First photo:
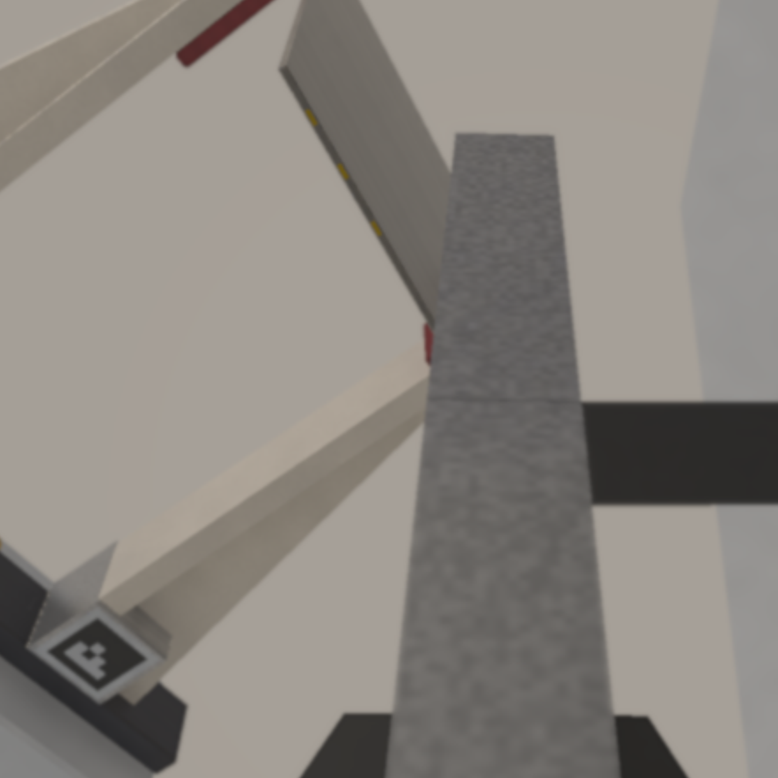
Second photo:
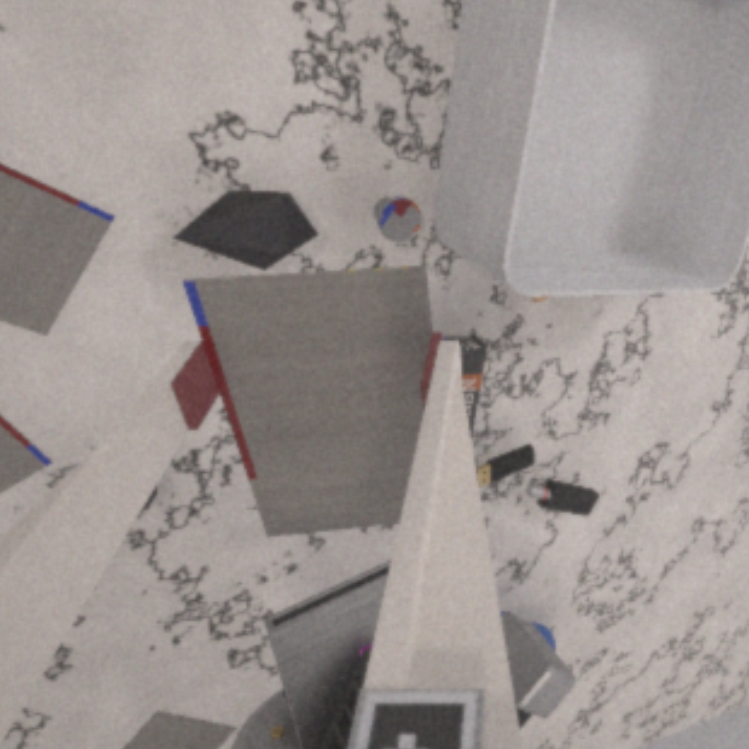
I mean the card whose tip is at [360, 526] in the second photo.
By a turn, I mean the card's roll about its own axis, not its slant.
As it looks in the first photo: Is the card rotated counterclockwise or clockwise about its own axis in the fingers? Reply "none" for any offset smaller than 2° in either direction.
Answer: Clockwise

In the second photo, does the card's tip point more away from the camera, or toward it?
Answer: Away

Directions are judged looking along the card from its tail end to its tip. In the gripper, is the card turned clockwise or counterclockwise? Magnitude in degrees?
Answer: 8° counterclockwise
